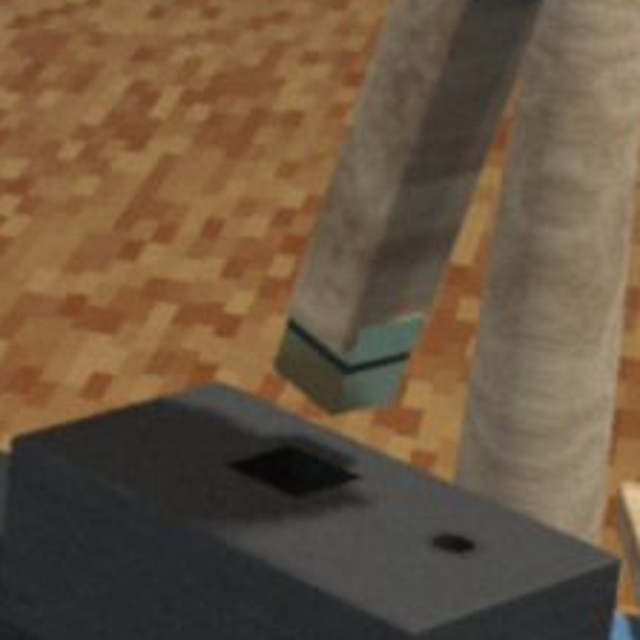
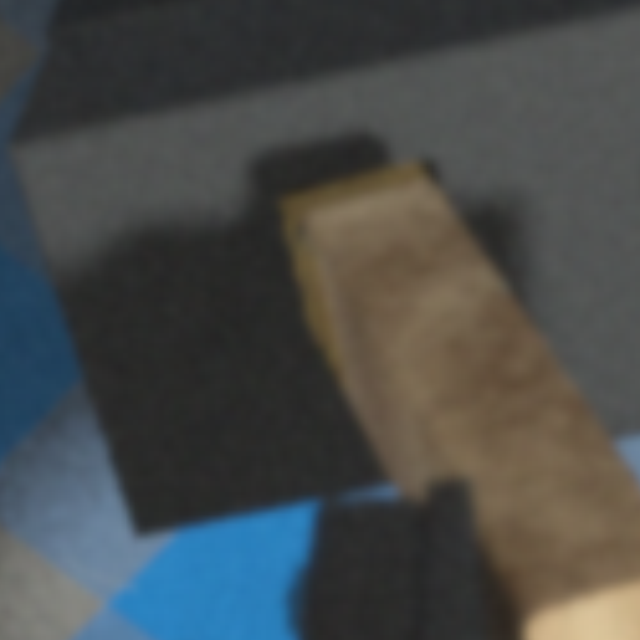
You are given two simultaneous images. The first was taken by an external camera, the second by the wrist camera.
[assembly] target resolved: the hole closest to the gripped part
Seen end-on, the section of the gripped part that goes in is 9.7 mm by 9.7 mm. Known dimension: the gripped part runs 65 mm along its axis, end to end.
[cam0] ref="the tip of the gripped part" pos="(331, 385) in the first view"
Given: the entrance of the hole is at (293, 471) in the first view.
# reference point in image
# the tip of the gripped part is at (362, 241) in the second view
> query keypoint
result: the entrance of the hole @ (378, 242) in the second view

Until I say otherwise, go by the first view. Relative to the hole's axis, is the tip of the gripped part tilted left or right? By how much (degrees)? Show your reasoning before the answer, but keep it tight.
Tip at (331, 385)
30 mm back along its center line: (414, 153)
If it were straight, that would be at (360, 124)
The difference has a component of 55.7 px right
At about 9.48 px/mm, that's 55.7 / 9.48 = 5.9 mm
Its back end leans asin(5.9 / 30) = 11° that way, so its tip points left
Answer: 11° left
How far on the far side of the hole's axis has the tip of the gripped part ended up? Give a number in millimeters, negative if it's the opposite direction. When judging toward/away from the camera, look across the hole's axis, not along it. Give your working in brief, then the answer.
The first view: tip at (331, 385), hole at (293, 471)
The second view: tip at (362, 241), hole at (378, 242)
Let g be the gap along the axis, d the offset away from the first view's camera, and s the offset to the right in the first view
s ≈ 3.1 mm
In the first view it looks 9.8 mm out along the axis: 0.93 g + 0.37 d = 9.8
In the second view it looks -1.1 mm across the axis (right is positive): -0.86 d + 0.51 s = -1.1
Solving: g = 9.3 mm, d = 3.1 mm
Answer: 3.1
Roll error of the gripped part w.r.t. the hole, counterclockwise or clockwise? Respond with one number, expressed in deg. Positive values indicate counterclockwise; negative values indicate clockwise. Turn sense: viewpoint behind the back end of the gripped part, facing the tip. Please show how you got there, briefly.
Across its tip, its midline runs from (303, 362) to (359, 409)
Matched to the hole, that would run from (302, 362) to (360, 408)
So it's rolled about 2° clockwise
Answer: -2
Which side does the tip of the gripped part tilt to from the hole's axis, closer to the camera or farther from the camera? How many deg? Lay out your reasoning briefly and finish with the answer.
If it were straight, the gripped part would be seen about 70° from end-on
It's seen about 60° from end-on
Its back end leans 70 - 60 = 10° closer to the camera, so its tip points farther from the camera
Answer: 10° farther
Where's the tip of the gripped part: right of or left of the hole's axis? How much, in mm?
3.1 mm right
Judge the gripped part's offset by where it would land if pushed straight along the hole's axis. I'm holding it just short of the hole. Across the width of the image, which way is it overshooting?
To the right.
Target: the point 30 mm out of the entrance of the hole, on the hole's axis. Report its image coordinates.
(321, 212)
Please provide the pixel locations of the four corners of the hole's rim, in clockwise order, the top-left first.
(222, 464), (290, 444), (364, 477), (296, 498)
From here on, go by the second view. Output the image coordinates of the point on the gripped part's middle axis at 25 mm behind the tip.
(447, 384)
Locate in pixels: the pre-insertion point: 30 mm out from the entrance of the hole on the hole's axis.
(359, 441)
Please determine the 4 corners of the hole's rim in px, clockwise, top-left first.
(285, 190), (434, 158), (470, 294), (324, 325)
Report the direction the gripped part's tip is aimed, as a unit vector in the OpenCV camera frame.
[-0.25, -0.31, 0.92]
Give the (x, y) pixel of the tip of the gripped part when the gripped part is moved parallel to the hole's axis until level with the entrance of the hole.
(368, 187)
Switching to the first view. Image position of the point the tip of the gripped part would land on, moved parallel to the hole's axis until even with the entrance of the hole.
(322, 463)
